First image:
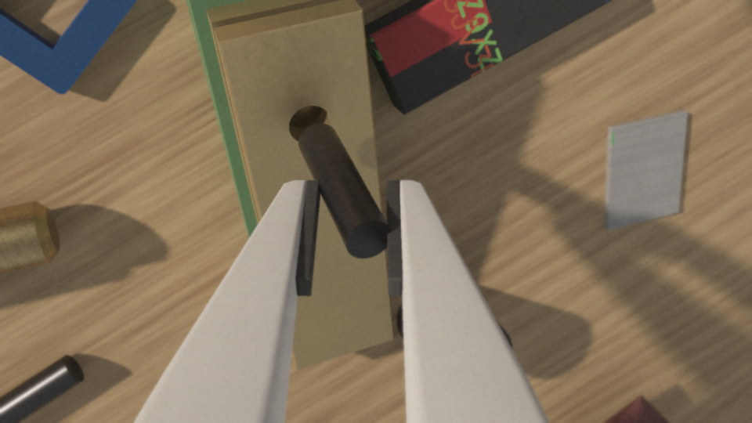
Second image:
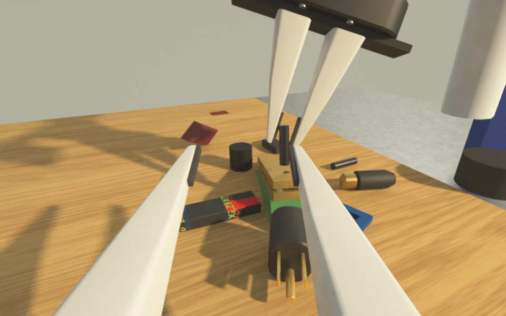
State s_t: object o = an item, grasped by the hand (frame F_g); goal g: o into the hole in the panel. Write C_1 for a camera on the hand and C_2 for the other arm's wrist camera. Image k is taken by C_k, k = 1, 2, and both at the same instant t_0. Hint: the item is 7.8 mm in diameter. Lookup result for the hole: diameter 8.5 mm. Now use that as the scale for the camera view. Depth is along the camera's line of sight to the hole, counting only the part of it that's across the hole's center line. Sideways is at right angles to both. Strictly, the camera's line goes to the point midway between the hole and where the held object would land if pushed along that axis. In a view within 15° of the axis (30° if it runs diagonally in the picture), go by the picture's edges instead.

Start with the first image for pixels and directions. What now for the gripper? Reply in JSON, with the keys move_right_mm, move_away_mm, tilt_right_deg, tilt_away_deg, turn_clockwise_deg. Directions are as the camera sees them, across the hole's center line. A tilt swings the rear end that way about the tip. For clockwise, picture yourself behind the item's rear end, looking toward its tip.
{"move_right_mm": 0.0, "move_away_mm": -0.1, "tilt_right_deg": 0, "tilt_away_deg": 0, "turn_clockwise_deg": 0}
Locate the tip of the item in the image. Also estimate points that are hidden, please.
[318, 141]
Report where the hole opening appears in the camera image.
[309, 124]
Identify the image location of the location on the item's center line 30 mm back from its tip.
[367, 236]
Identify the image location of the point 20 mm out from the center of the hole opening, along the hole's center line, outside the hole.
[338, 181]
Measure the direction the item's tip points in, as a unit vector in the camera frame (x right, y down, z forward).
[-0.32, -0.59, 0.74]
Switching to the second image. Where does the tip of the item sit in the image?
[284, 164]
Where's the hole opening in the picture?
[284, 172]
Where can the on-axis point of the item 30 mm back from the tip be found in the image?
[283, 126]
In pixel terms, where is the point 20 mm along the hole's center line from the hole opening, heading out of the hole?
[284, 147]
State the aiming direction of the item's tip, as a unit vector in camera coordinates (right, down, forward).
[0.04, 0.98, 0.21]
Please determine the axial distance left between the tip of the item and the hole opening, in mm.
6 mm
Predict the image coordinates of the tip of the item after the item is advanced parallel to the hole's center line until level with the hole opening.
[284, 172]
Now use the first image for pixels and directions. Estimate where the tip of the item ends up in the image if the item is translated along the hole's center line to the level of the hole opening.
[310, 125]
